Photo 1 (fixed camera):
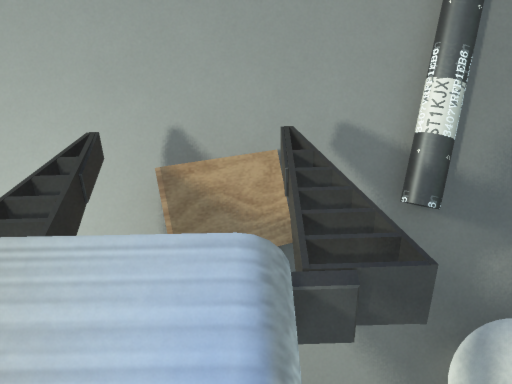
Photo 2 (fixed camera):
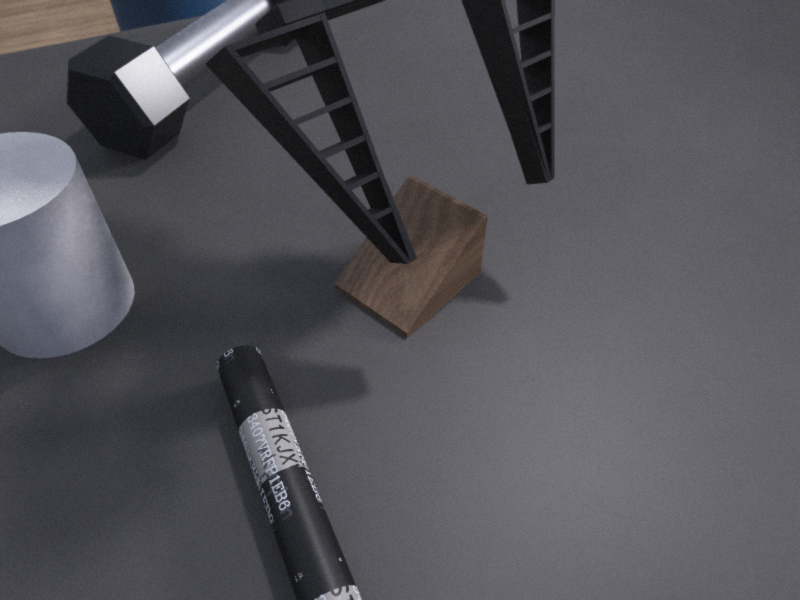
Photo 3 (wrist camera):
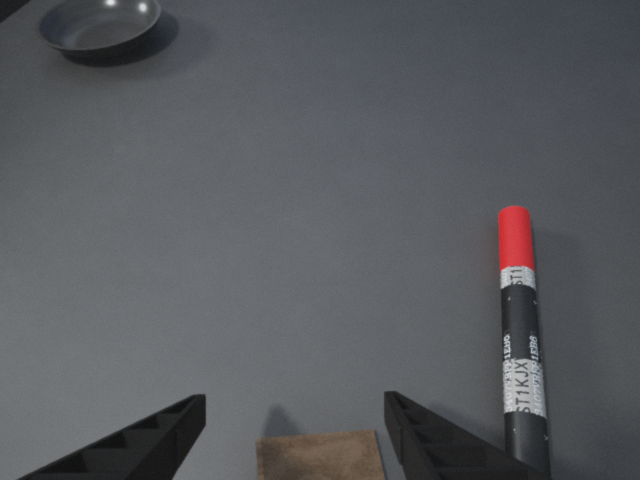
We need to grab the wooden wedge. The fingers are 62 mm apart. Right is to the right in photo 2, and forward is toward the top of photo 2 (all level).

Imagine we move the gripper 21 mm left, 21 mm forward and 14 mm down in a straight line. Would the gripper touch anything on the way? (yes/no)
no
